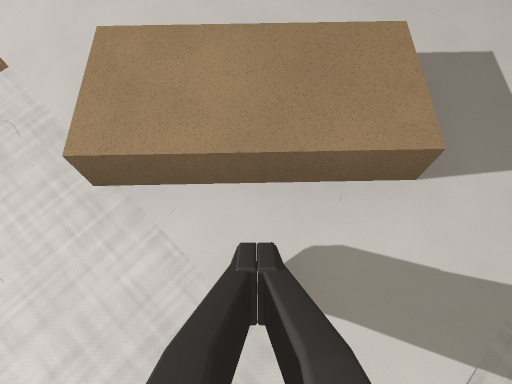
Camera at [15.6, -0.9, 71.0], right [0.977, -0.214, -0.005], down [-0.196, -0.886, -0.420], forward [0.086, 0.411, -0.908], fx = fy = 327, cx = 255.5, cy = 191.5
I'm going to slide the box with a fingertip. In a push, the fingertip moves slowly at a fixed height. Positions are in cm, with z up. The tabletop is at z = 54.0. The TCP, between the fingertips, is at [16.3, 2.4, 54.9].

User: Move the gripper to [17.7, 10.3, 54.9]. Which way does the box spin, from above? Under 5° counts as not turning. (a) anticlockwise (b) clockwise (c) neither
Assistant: c

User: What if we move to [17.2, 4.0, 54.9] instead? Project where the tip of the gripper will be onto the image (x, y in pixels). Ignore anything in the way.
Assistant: [267, 231]

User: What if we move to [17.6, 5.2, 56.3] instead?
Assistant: [270, 199]
